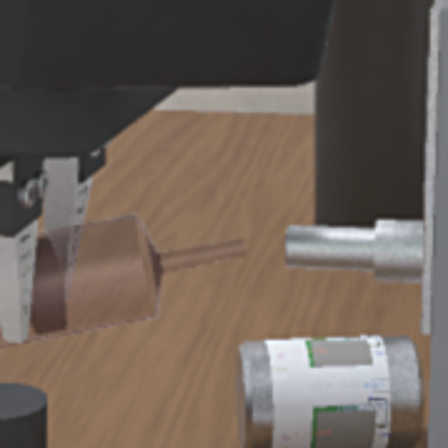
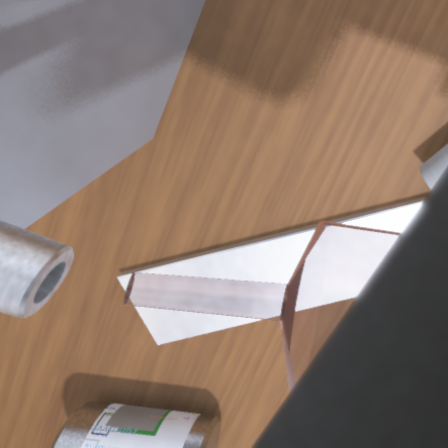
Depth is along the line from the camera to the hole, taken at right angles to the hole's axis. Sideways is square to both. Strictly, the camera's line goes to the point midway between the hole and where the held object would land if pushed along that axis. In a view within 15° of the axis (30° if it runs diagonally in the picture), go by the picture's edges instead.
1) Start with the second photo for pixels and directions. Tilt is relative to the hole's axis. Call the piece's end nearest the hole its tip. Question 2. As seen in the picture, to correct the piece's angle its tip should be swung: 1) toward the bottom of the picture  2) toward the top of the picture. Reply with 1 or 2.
2
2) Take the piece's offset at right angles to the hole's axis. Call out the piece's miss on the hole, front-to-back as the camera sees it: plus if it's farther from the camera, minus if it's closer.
-3.3 mm
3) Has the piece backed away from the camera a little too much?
No
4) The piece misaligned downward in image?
No
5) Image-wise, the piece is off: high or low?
High
